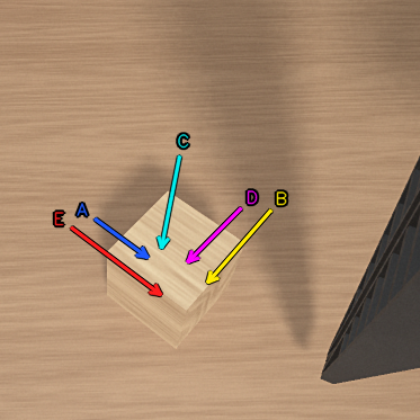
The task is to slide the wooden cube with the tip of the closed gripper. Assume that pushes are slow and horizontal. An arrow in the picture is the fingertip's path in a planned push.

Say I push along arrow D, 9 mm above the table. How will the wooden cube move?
It slides along with almost no turn.
